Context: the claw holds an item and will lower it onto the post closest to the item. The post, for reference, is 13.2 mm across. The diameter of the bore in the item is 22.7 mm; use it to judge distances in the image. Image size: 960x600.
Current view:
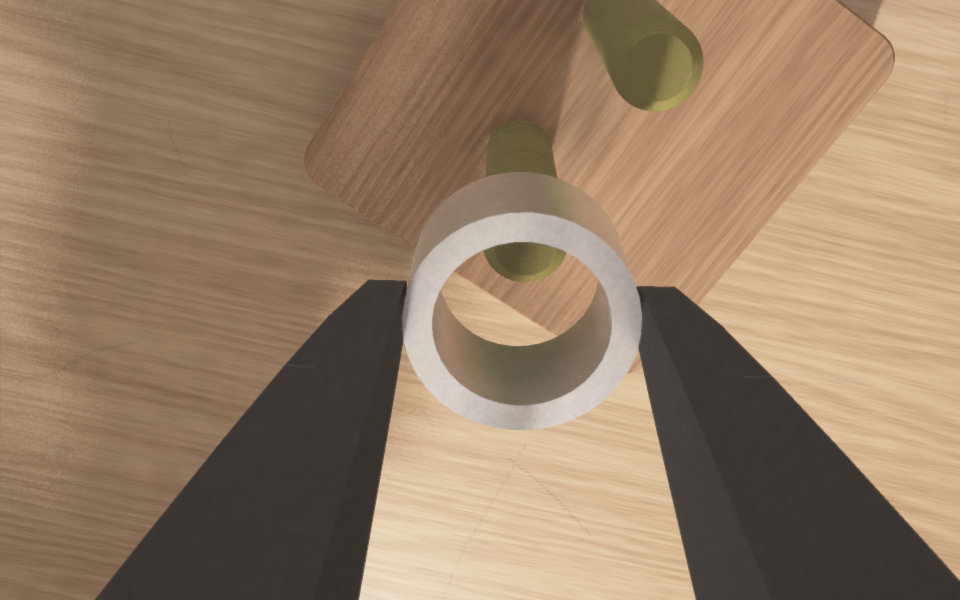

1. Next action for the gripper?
It's lined up and straight, so slide it straight on.
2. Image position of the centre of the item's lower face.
(518, 274)
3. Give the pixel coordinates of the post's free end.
(525, 246)
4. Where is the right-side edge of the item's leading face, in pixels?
(625, 268)
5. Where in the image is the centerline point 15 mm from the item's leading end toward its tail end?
(521, 317)
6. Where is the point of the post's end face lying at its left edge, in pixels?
(494, 248)
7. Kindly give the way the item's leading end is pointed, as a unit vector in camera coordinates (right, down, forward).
[0.01, -0.40, 0.92]
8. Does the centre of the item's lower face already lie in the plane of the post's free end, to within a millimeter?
no
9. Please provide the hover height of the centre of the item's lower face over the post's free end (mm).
11.2 mm
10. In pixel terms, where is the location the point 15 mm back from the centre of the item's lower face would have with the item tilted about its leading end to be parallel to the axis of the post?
(520, 317)
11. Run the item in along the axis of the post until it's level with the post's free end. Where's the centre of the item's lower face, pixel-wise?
(517, 246)
